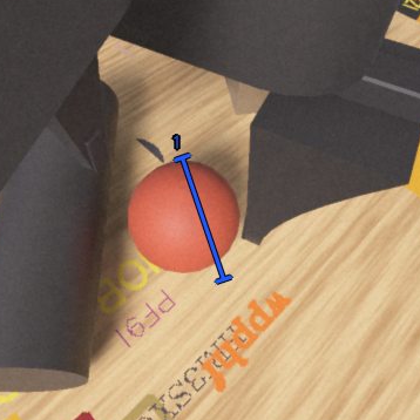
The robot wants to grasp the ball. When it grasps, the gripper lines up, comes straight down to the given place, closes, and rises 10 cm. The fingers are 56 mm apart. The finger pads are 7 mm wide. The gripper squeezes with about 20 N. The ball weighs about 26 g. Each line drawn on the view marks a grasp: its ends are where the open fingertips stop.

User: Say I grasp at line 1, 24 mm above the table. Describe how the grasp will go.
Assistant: It's held firmly, and lifts cleanly.
